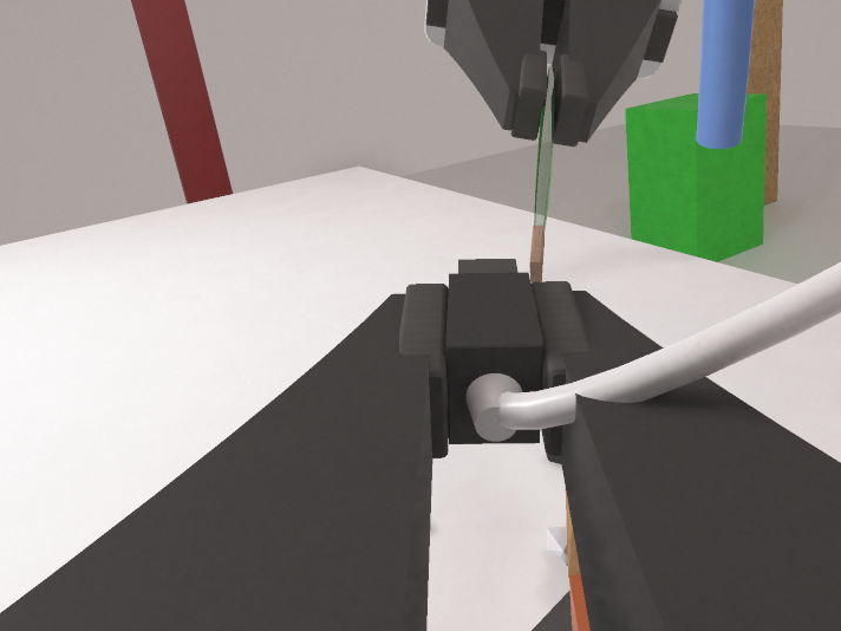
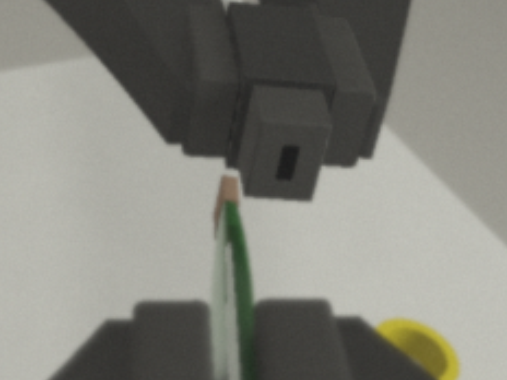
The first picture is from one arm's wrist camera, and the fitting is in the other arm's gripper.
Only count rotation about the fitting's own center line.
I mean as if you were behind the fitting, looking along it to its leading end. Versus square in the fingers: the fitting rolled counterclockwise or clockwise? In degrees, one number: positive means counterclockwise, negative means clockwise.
-12.0
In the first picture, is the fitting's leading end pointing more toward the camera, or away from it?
Toward
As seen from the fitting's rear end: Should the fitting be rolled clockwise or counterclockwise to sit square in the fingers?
Counterclockwise
